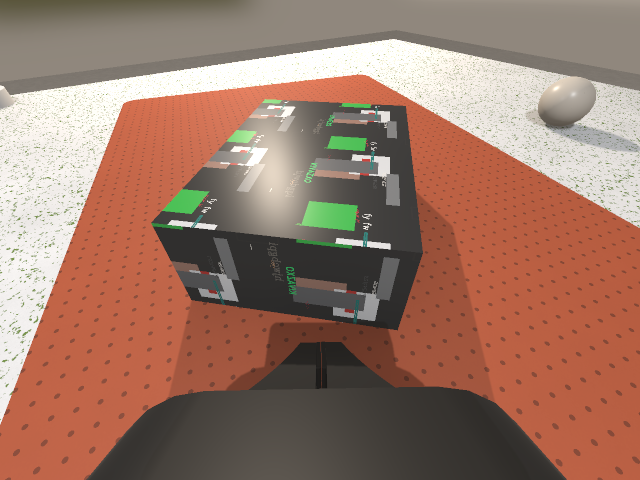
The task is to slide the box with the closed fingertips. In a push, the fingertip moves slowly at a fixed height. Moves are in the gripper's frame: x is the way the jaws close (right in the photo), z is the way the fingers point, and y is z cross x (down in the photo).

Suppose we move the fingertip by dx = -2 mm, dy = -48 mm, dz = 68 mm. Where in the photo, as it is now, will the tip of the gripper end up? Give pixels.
(315, 231)

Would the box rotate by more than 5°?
No.
